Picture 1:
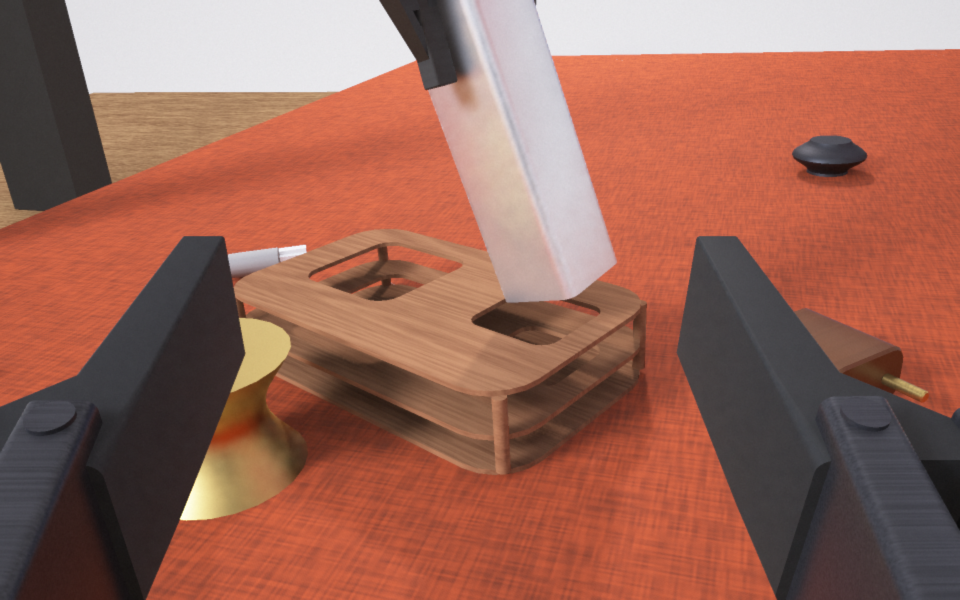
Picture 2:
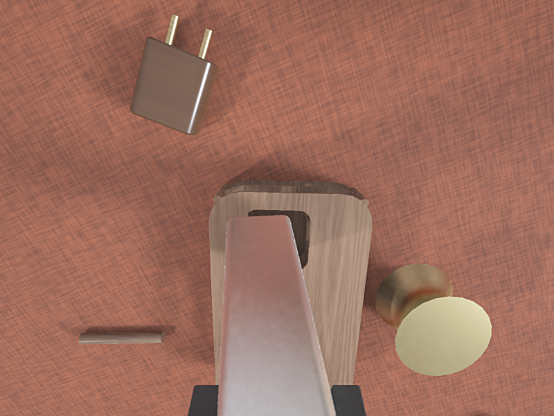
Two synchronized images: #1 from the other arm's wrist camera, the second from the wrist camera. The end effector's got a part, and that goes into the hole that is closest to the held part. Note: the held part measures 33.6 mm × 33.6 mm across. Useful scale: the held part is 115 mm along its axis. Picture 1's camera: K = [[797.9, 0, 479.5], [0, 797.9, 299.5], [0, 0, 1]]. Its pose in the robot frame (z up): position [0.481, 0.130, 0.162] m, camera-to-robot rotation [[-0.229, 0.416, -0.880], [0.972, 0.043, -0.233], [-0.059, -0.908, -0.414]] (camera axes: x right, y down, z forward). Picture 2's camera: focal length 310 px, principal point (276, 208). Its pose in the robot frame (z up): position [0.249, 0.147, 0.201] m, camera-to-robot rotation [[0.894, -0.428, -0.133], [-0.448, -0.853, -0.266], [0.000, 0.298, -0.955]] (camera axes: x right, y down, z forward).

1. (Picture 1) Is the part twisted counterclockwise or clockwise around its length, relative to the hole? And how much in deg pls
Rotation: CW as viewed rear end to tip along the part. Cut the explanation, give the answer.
Counterclockwise, 1.4 degrees
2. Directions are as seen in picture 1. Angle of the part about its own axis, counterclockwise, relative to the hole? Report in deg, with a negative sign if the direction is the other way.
1.4
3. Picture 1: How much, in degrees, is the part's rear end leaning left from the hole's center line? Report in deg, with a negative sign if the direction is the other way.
16.9
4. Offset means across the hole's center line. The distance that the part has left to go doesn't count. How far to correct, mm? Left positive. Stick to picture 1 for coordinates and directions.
9.8 mm
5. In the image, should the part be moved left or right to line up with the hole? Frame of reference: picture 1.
Left
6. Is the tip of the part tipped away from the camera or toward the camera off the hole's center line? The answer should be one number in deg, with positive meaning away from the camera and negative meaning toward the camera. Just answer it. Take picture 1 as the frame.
-5.1
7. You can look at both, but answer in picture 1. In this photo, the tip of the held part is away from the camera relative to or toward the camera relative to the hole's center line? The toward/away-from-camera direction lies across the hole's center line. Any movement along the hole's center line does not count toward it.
Away
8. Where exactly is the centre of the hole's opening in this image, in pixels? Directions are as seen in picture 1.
(535, 315)
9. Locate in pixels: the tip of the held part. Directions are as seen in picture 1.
(561, 281)
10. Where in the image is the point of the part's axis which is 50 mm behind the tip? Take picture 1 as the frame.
(517, 154)
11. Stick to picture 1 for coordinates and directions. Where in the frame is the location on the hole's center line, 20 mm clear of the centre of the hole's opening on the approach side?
(534, 265)
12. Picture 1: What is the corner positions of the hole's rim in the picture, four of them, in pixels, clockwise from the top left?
(463, 321), (527, 286), (607, 309), (545, 348)
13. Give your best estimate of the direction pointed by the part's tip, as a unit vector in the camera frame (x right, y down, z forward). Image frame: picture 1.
[0.34, 0.89, 0.29]
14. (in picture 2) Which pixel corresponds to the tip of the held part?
(259, 241)
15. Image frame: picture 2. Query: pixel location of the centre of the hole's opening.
(277, 241)
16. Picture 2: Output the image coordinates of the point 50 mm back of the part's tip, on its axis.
(266, 317)
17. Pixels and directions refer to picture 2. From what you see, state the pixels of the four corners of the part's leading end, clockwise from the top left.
(226, 217), (290, 214), (288, 261), (230, 265)
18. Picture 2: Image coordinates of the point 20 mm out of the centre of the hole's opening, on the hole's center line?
(277, 256)
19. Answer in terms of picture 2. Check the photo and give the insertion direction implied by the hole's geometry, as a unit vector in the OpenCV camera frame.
[0.00, -0.30, 0.95]
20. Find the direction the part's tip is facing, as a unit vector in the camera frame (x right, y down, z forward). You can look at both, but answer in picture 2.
[-0.10, -0.56, 0.83]
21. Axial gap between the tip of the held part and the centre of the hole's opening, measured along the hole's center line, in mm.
11.4 mm
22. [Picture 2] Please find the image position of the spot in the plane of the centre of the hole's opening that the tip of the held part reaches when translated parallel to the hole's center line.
(260, 233)
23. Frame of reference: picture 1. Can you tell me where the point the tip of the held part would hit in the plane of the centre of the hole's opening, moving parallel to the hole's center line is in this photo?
(561, 308)
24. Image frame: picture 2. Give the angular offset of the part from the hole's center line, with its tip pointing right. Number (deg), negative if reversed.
-7.0
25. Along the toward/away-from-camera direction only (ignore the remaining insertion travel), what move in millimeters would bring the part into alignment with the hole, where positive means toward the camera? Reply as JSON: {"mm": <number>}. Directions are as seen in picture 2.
{"mm": -4.3}
